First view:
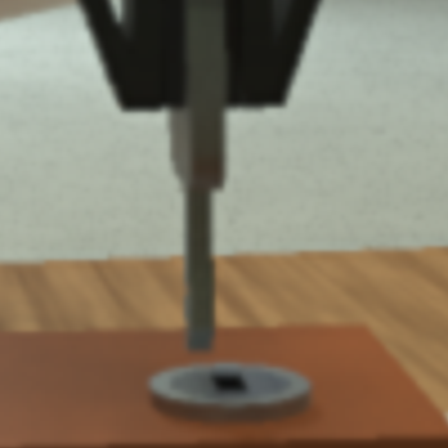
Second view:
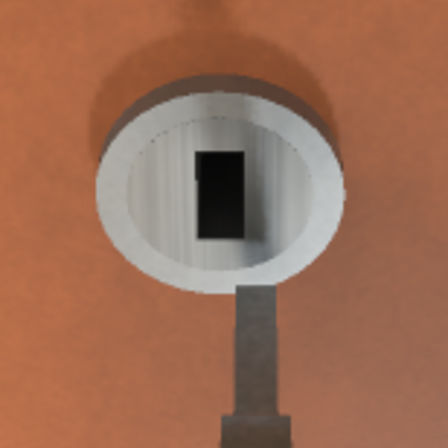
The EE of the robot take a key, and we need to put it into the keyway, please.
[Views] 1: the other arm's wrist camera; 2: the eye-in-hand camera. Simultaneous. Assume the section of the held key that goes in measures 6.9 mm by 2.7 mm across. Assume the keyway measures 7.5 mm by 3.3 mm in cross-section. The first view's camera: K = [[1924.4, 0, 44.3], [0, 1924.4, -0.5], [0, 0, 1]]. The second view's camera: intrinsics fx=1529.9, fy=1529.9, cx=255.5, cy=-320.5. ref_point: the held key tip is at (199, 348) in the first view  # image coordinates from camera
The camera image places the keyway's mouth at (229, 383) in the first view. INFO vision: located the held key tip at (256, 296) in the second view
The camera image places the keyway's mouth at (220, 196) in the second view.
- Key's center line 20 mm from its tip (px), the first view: (196, 168)
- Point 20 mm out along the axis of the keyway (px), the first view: (227, 196)
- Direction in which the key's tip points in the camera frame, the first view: [0.02, 1.00, 0.06]
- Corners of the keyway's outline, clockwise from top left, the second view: (195, 150), (244, 151), (244, 240), (196, 239)
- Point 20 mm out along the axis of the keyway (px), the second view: (211, 435)
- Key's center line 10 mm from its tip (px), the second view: (256, 413)
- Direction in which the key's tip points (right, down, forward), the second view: [0.00, -0.36, 0.93]
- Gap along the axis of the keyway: 2.2 mm
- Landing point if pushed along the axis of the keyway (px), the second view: (256, 273)
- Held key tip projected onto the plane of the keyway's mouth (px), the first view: (199, 368)
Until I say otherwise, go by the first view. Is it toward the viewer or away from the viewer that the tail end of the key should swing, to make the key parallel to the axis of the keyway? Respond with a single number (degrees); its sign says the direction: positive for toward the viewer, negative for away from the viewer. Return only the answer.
0
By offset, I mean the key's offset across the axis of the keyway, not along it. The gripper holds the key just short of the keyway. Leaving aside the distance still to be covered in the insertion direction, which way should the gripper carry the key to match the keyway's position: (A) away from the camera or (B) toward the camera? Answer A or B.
B
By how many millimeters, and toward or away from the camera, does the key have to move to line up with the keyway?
6.4 mm toward the camera.
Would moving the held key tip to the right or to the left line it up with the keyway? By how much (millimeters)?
3.2 mm right
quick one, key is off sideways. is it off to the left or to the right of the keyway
to the left
